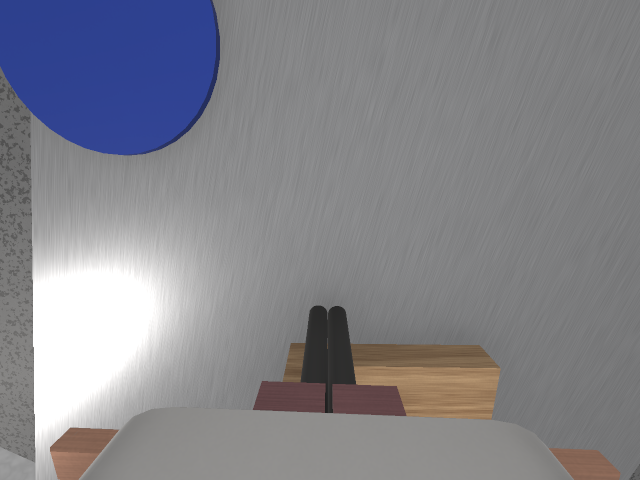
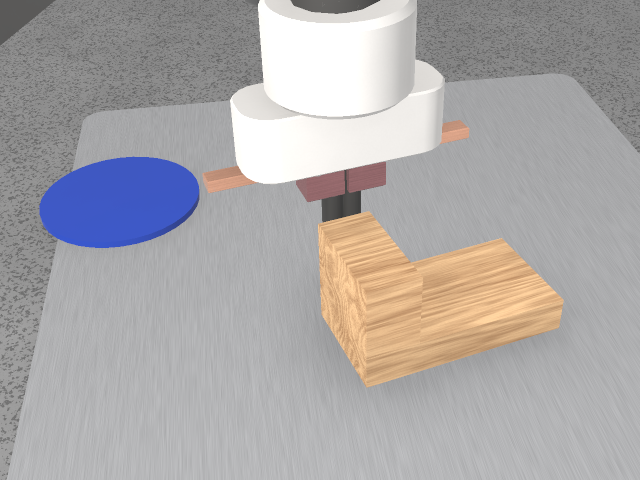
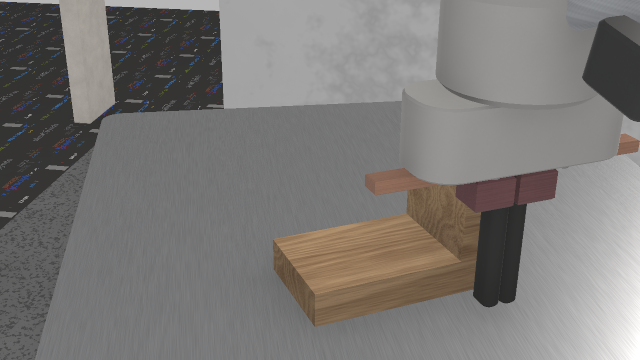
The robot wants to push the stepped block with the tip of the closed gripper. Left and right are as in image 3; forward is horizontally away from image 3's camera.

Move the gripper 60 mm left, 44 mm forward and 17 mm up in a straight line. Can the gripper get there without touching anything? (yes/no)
no
